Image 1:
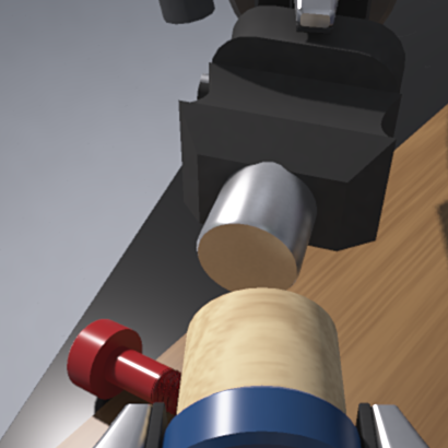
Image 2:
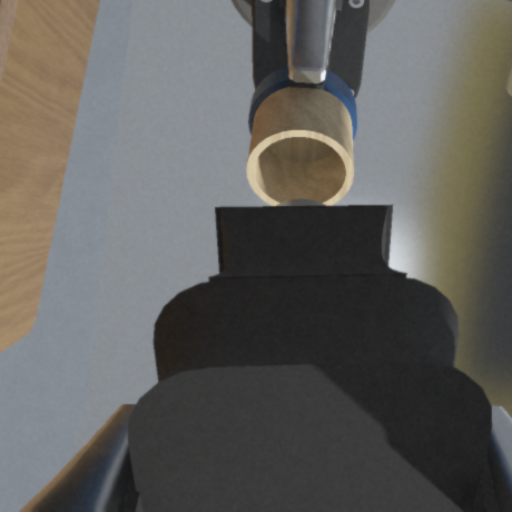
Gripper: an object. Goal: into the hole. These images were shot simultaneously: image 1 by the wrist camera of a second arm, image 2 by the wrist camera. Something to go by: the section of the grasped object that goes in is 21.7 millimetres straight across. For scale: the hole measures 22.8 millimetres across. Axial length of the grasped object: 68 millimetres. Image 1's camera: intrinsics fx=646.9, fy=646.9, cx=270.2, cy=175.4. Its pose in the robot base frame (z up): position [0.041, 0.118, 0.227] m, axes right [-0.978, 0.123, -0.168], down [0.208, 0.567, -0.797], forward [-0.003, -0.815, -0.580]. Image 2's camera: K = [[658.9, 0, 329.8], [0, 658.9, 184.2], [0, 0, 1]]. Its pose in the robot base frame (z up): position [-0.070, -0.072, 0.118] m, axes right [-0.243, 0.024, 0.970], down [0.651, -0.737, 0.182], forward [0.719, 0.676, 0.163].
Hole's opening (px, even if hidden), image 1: (262, 341)
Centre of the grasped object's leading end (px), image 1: (246, 262)
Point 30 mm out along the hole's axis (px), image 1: (263, 231)
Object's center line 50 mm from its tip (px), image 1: (298, 126)
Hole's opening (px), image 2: (300, 173)
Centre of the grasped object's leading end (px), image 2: (300, 238)
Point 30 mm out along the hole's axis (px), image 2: (295, 263)
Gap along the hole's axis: 19 mm
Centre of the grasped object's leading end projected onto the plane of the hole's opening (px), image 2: (303, 183)
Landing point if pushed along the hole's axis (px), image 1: (243, 338)

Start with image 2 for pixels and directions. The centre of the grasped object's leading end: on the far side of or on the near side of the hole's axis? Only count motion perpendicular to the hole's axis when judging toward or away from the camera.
Far side

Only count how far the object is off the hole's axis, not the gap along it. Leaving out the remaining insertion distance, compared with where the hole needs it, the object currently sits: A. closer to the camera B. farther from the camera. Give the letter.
B

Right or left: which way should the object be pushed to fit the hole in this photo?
It should be pushed to the left.

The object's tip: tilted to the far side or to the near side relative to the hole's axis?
Far side

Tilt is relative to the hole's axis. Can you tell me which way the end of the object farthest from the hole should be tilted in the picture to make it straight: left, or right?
Left

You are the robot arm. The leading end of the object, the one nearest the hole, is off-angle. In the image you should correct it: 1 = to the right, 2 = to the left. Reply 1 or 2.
1
